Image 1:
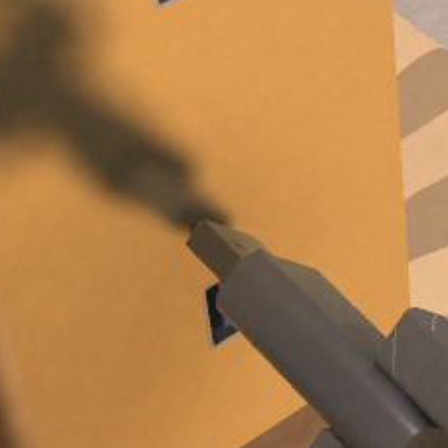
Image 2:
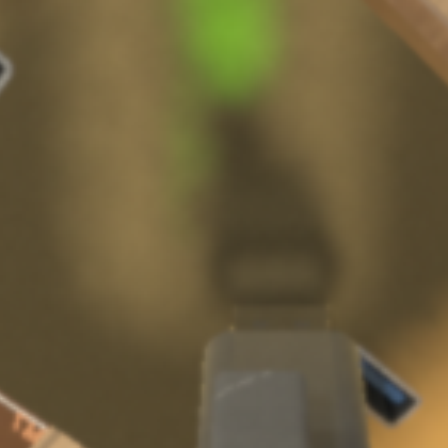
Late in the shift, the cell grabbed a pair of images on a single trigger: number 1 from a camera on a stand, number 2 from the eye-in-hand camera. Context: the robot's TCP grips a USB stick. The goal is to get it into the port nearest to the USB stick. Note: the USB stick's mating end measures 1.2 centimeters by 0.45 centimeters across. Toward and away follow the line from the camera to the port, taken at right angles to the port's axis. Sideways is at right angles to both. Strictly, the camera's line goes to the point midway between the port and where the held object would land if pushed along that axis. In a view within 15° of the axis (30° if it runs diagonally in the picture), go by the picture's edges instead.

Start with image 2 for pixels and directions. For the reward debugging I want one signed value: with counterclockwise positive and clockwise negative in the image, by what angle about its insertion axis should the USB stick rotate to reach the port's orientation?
-42°

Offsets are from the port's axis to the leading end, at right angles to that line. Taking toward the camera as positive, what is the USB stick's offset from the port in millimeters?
13.2 mm

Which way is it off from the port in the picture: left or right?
Left

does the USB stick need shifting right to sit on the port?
yes

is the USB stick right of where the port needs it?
no
